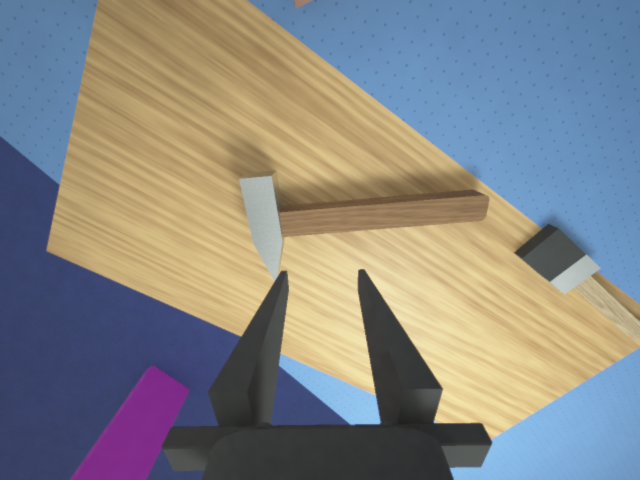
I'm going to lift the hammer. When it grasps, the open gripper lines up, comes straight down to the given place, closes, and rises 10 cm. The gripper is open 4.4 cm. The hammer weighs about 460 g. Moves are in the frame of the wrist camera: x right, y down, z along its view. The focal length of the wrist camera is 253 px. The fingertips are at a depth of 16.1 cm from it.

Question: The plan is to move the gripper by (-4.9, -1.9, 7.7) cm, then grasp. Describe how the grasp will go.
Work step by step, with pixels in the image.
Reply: Open fingertips: (245, 246) and (292, 245)
Their height above the table: 1.4 cm
Way in: clear.
The fingers overlap it by 1.1 cm from their tips.
Width at the pads: 2.5 cm
Once gripped, the pads press on it about 10° from head-on.
Weight: about 460 g
Center of mass: (279, 219), 2.7 cm horizontally from the middle of where it's gripped
The pads can hold that.
Answer: It's held firmly, and lifts cleanly.

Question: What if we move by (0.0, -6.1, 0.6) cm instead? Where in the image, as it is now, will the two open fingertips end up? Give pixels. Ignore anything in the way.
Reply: (289, 185) and (356, 184)

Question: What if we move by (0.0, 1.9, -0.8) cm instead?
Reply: (286, 313) and (359, 312)

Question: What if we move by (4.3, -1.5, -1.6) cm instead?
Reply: (359, 258) and (436, 256)

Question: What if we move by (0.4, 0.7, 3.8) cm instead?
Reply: (299, 281) and (355, 280)

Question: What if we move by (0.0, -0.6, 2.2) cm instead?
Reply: (292, 266) and (353, 265)

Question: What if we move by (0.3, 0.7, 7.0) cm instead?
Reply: (301, 274) and (349, 273)

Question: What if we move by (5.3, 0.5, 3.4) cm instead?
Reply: (362, 278) and (419, 277)

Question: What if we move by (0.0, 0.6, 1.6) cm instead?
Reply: (291, 285) and (354, 284)
